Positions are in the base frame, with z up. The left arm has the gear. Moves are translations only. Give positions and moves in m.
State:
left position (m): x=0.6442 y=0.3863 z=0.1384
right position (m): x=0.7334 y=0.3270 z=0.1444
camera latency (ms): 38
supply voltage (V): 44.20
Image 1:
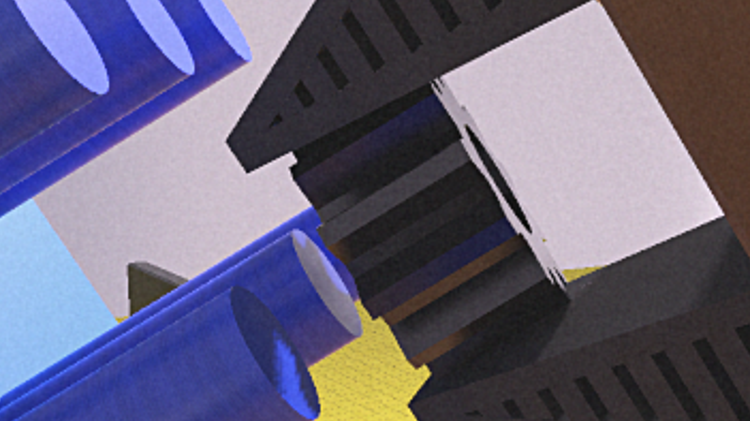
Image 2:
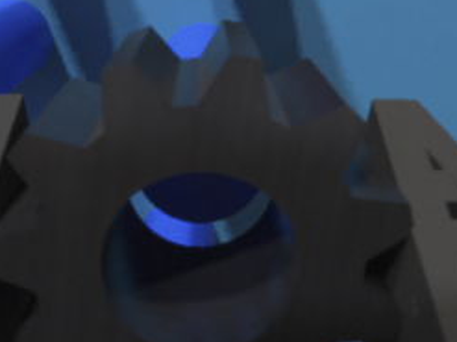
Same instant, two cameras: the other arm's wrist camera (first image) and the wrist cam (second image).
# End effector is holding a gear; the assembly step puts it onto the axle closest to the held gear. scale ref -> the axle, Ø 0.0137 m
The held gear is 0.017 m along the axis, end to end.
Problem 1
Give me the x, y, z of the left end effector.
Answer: x=0.6442 y=0.3863 z=0.1384
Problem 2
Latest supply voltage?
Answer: 44.20 V
